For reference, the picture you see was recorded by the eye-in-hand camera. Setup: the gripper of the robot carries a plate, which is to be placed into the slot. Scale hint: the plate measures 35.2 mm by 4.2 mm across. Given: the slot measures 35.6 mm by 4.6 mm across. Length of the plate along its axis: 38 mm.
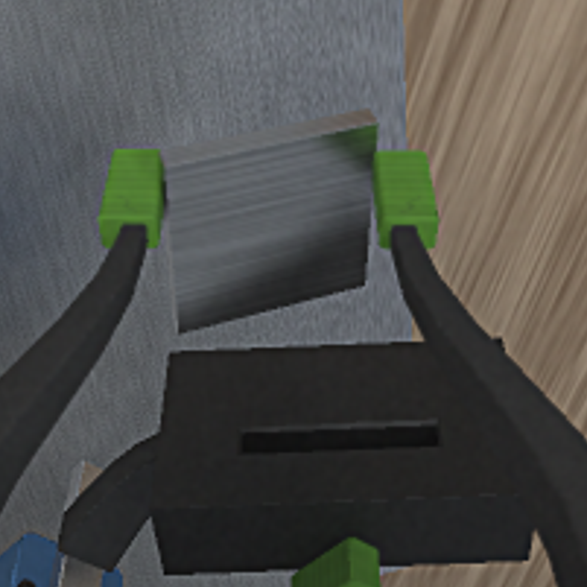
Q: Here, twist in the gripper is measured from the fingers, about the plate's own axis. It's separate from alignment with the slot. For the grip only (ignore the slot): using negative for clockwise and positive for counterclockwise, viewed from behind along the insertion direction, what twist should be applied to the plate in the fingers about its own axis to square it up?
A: -19°
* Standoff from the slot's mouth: 21 mm
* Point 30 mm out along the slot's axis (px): (335, 320)
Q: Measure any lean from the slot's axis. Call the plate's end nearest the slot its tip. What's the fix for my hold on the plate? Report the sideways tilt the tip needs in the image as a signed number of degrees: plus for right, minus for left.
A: 4°
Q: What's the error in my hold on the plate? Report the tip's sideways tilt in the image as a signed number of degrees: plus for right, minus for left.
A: -4°
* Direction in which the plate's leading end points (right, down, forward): [-0.02, 0.79, 0.61]
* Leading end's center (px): (270, 302)
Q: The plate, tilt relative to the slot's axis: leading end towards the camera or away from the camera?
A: Away
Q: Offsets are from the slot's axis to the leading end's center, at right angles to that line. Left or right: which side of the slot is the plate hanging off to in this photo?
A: left
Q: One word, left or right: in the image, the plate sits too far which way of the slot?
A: left
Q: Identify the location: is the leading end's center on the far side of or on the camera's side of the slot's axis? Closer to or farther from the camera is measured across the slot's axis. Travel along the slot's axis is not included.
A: Far side
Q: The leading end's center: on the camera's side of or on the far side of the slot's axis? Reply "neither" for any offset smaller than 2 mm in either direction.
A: Far side
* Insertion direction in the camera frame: [0.04, 0.81, 0.58]
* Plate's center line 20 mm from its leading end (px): (270, 219)
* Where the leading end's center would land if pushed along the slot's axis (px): (277, 379)
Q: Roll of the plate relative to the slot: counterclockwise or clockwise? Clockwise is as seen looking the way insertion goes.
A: Counterclockwise
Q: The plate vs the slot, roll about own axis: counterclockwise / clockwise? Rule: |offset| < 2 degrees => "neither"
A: Counterclockwise
